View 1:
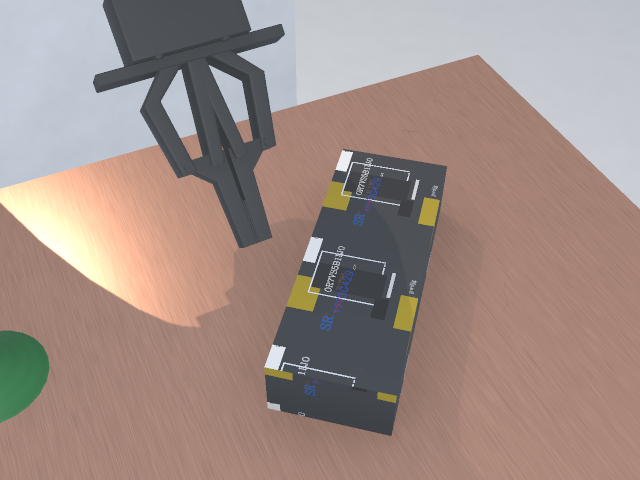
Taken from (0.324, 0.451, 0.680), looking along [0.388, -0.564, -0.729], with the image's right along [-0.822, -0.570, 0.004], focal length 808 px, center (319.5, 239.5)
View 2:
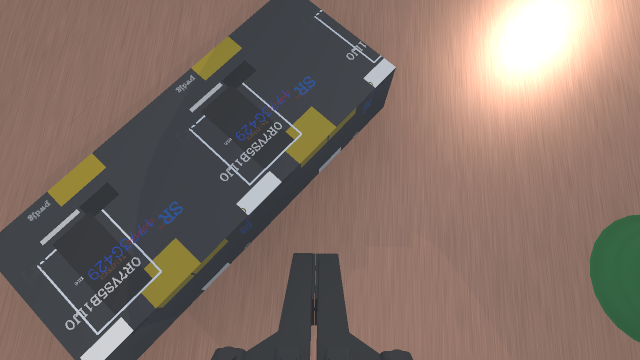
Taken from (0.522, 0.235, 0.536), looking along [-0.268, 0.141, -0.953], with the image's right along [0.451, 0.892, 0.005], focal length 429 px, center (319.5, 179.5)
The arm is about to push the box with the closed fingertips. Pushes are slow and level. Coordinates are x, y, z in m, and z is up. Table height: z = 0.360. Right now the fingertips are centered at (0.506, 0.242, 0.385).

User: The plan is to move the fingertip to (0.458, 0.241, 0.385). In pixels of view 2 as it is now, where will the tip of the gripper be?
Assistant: (256, 152)

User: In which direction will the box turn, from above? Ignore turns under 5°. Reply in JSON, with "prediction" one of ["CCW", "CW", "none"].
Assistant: {"prediction": "CCW"}

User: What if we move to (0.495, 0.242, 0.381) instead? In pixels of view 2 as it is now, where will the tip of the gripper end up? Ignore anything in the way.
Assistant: (303, 237)

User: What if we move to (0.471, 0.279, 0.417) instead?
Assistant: (369, 96)
